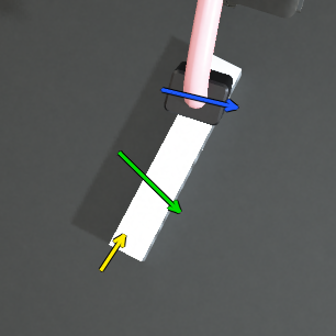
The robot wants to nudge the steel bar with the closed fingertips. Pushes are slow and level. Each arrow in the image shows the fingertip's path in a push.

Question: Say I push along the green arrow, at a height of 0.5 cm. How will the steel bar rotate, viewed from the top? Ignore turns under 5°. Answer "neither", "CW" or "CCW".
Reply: CCW
